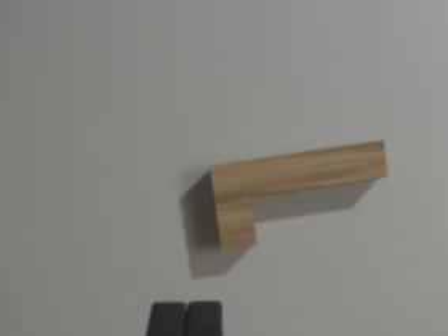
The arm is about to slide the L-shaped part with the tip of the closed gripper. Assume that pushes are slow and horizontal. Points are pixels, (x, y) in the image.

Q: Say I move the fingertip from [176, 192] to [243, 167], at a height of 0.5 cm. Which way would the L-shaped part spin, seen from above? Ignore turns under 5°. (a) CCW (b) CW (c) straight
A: b
